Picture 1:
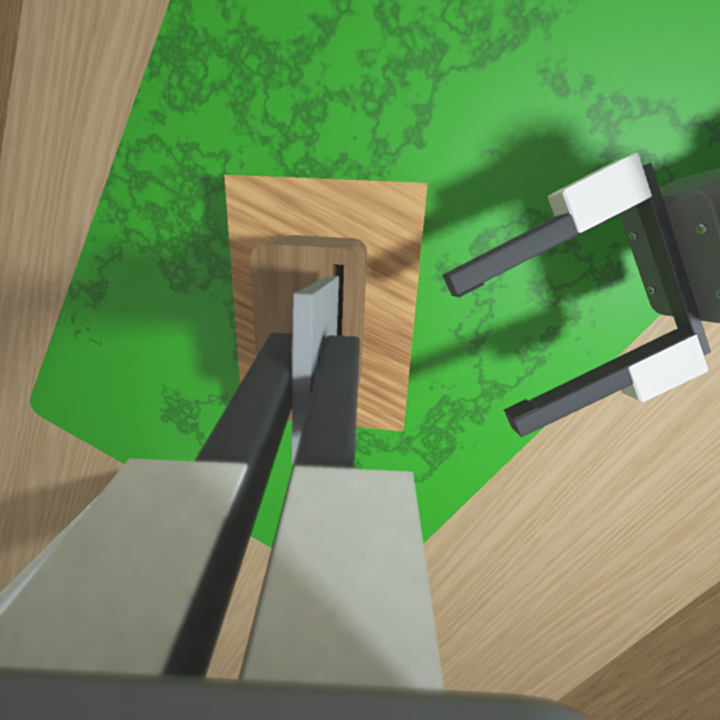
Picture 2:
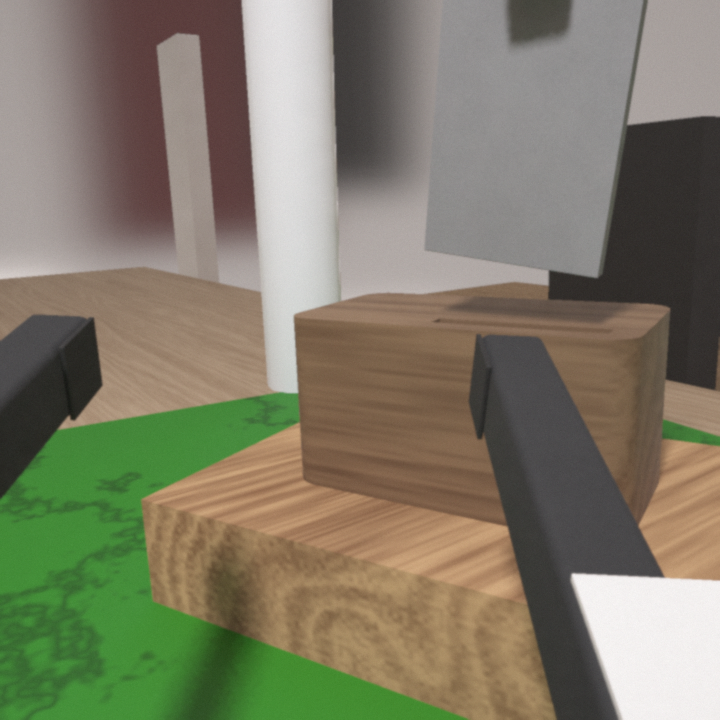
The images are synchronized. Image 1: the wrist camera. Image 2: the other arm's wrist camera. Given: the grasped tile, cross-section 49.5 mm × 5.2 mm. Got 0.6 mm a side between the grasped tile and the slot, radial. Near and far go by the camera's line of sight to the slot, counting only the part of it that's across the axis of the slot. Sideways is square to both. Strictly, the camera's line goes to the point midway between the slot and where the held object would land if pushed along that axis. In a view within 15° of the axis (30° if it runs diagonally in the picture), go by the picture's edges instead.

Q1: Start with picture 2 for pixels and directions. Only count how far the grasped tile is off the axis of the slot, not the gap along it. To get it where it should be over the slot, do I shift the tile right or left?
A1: right
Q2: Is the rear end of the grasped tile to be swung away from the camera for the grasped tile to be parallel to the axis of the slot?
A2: Yes
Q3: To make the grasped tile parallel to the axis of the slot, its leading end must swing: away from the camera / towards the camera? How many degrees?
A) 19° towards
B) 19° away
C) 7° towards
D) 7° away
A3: C
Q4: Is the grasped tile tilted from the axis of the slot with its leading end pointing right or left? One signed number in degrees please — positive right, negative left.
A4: -6
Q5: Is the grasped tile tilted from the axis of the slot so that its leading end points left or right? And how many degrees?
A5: 6° left
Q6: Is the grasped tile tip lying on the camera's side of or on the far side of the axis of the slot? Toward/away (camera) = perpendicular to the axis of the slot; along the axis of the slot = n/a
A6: Far side
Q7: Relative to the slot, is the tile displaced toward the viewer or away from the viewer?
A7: Away from the viewer
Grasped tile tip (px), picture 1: (331, 324)
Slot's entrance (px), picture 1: (337, 310)
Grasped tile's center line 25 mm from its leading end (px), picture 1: (327, 333)
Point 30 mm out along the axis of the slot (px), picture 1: (327, 326)
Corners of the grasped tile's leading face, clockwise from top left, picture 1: (328, 275), (338, 276), (335, 370), (325, 369)
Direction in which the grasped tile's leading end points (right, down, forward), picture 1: [0.02, -0.24, 0.97]
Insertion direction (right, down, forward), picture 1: [0.11, -0.36, 0.93]
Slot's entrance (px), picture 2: (517, 325)
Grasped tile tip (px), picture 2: (508, 261)
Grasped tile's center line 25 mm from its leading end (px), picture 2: (519, 168)
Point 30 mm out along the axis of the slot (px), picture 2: (519, 216)
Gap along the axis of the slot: 18 mm
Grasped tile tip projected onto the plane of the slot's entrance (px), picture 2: (508, 324)
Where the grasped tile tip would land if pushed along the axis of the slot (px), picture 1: (337, 315)
